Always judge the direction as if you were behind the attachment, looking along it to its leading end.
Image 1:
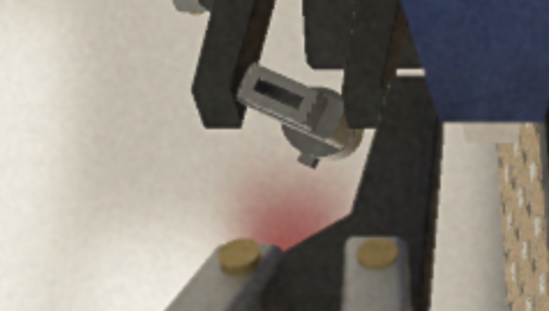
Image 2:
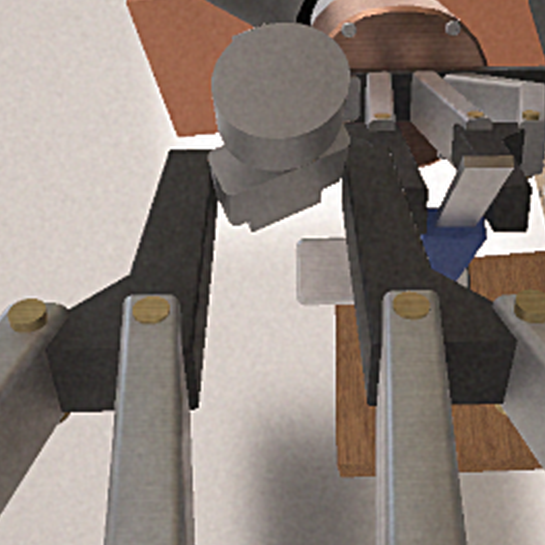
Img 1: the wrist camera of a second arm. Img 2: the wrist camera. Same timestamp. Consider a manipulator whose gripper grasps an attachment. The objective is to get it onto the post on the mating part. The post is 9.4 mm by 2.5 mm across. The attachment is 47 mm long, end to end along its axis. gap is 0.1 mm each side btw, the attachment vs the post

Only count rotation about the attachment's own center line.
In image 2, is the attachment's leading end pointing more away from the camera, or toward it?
Away
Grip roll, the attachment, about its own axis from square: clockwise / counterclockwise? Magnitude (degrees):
Counterclockwise, 24°
